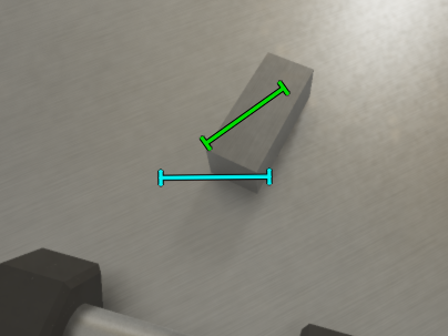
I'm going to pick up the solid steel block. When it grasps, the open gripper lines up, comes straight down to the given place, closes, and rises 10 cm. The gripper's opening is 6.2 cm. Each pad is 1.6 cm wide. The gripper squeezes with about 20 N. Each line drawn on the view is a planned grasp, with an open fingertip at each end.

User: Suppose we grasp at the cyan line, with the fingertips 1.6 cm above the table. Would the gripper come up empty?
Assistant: Yes
